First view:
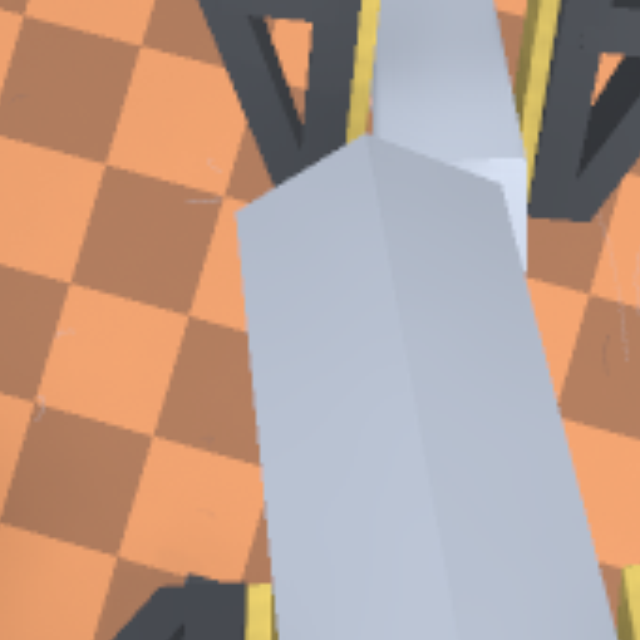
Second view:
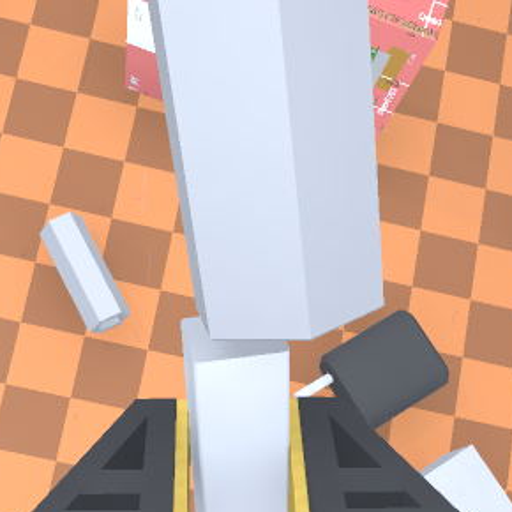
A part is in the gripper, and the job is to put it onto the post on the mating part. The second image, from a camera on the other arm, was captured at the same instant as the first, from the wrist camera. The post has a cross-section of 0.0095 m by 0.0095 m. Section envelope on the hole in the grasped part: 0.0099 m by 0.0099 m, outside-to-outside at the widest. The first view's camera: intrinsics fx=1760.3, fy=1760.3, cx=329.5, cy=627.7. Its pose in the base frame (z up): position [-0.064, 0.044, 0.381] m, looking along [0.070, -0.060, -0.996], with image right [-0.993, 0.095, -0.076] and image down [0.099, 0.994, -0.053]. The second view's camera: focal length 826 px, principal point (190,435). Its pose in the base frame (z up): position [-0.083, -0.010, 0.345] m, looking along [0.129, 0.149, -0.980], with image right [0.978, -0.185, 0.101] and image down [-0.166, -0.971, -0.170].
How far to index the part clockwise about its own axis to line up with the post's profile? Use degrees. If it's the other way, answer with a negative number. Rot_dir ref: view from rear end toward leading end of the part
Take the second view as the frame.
0
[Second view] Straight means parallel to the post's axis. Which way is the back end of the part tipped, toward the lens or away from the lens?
Away from the lens
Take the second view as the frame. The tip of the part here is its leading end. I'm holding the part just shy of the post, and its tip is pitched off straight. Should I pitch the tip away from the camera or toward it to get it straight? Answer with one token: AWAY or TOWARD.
AWAY
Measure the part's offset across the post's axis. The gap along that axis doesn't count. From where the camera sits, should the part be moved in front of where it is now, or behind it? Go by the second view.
in front
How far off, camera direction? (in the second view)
1.9 mm too far from the camera.
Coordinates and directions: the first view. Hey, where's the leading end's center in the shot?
(370,255)
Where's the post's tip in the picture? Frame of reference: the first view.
(454,227)
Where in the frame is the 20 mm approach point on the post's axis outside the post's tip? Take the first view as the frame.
(477,405)
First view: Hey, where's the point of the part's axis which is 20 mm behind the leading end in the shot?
(409,477)
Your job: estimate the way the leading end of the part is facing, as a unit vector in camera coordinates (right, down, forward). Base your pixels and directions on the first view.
[-0.10, -0.77, 0.63]
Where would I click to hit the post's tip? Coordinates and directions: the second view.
(233,334)
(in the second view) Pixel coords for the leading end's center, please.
(285,309)
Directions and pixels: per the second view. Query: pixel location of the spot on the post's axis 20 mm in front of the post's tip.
(225,127)
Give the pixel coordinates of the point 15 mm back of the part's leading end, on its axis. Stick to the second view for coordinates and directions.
(269,154)
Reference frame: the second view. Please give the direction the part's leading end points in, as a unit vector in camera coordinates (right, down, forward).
[0.16, 0.88, 0.45]
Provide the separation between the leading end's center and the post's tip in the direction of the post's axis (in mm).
1.6
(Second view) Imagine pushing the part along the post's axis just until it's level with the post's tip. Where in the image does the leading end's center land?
(285,323)
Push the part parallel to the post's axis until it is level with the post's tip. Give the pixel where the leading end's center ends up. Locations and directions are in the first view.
(370,243)
